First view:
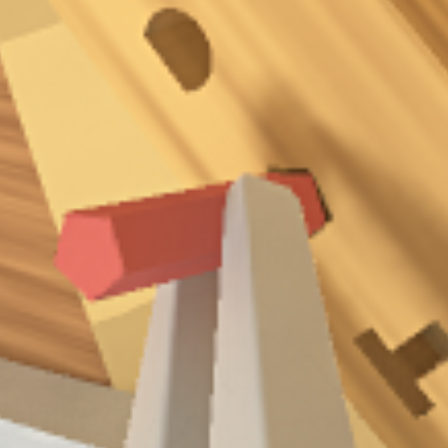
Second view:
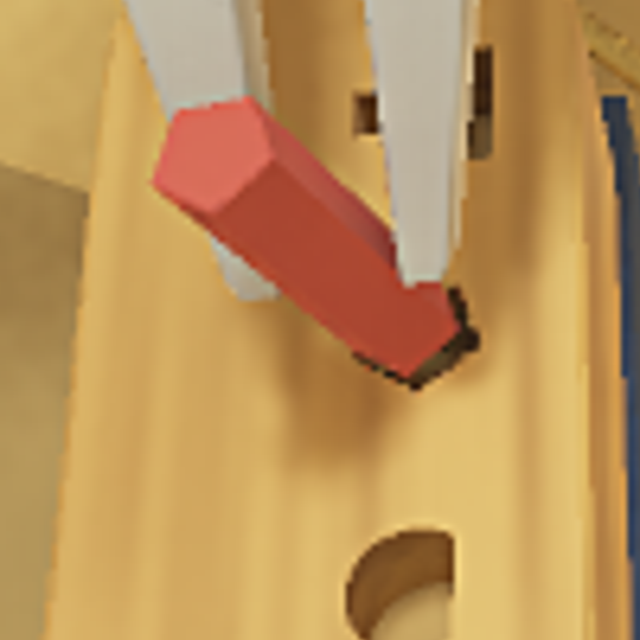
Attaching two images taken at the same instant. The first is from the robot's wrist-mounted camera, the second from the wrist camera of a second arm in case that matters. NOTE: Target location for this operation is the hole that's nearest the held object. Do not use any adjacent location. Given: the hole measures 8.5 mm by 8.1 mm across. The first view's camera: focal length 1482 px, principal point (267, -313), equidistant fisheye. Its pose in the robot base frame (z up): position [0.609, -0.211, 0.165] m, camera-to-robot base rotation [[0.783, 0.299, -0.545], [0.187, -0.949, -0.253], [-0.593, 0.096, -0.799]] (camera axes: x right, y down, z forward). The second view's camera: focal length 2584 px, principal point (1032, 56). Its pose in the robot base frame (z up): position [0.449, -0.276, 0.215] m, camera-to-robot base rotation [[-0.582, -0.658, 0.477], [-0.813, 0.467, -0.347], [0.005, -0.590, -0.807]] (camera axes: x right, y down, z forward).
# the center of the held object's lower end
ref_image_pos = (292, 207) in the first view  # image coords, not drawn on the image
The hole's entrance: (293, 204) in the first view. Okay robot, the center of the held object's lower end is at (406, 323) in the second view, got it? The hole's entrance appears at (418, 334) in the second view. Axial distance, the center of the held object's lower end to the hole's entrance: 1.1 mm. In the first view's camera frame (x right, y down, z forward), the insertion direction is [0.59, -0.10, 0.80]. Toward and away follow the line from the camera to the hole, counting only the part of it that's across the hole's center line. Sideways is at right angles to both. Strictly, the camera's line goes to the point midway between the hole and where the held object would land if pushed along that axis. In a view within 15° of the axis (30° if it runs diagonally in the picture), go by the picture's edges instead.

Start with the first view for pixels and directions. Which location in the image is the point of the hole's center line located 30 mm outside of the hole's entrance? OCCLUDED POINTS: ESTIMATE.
(88, 326)
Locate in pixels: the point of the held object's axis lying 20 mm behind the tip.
(167, 236)
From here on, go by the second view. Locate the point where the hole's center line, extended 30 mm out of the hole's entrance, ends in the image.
(327, 89)
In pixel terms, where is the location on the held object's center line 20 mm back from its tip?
(286, 218)
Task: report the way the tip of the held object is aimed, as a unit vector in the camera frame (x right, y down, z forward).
[0.17, 0.43, 0.89]
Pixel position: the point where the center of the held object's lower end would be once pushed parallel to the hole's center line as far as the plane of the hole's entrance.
(409, 331)
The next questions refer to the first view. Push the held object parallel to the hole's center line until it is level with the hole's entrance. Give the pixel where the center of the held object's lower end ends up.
(299, 203)
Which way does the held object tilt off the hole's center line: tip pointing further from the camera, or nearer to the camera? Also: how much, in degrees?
10 degrees further
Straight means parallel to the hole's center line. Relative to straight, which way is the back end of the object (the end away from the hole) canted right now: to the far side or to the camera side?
Camera side
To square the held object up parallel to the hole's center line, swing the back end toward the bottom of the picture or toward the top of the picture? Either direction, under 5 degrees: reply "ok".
Down
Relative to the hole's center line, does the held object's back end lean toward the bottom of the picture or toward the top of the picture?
Up
